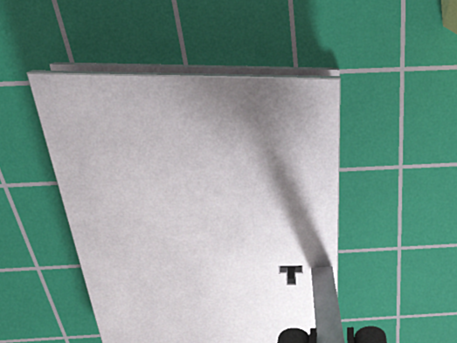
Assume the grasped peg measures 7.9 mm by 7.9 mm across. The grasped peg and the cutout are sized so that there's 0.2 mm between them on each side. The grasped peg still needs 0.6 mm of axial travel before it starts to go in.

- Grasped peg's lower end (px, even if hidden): [322, 275]
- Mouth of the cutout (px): [290, 275]
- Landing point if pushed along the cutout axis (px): [322, 274]
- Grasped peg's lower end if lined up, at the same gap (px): [290, 276]
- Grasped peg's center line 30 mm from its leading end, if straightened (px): [321, 331]
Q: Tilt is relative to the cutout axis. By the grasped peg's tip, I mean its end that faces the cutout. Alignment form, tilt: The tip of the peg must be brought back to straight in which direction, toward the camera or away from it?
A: The tip must be brought back 3.1° toward the camera.
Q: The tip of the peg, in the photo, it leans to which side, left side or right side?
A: left
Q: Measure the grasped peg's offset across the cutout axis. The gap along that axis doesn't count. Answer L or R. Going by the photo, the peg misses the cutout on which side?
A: R
